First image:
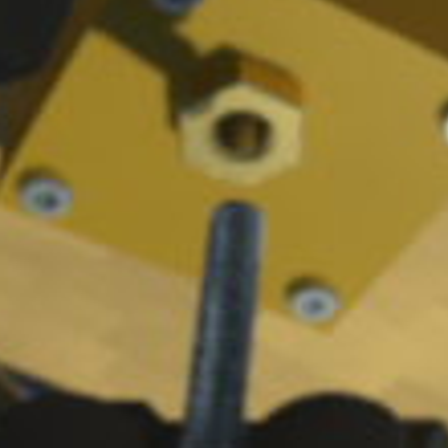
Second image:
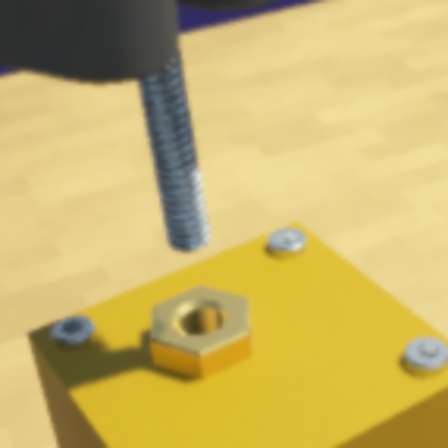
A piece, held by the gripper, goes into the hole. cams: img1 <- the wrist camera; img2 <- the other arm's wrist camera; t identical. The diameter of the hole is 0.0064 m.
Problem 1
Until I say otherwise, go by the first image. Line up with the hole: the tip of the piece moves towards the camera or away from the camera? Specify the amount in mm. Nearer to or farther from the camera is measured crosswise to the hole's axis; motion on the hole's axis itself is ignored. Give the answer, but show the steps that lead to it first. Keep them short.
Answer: The first image: leading end at (237, 217), hole at (241, 137)
The second image: leading end at (189, 241), hole at (200, 317)
Let g be the gap along the axis, d the offset away from the first image's camera, and s the offset to the right in the first image
s ≈ -0.1 mm
In the first image it looks 8.5 mm out along the axis: 0.65 g + 0.76 d = 8.5
In the second image it looks 10.3 mm out along the axis: 0.78 g - 0.38 d + 0.49 s = 10.3
Solving: g = 13.2 mm, d = -0.1 mm
Answer: away, 0.1 mm
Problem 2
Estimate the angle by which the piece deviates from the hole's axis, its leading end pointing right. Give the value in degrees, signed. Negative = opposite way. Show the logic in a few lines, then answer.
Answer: Leading end at (237, 217)
20 mm back along its center line: (220, 360)
If it were straight, that would be at (232, 360)
The difference has a component of 11.4 px left
At about 10.37 px/mm, that's 11.4 / 10.37 = 1.1 mm
Its tail end leans asin(1.1 / 20) = 3° that way, so its leading end points right
Answer: 3
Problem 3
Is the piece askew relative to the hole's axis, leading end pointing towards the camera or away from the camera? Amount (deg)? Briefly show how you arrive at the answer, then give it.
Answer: If it were straight, the piece would be seen about 44° from end-on
It's seen about 44° from end-on
Its tail end leans 44 - 44 = 0°
Answer: 0 degrees
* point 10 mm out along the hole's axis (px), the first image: (239, 197)
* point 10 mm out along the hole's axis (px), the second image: (192, 260)
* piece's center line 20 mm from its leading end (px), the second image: (166, 110)
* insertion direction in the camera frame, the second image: [0.05, 0.80, 0.59]
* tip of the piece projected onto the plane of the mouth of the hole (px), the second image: (199, 317)
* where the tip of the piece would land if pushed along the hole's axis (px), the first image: (240, 136)
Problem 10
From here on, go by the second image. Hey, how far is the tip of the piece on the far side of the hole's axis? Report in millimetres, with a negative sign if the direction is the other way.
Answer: -0.1
